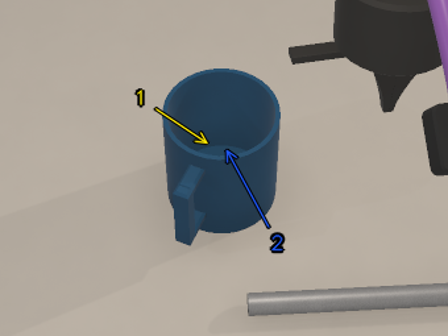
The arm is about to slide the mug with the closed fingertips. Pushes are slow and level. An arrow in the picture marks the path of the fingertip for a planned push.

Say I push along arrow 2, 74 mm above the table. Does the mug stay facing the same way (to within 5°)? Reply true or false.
true
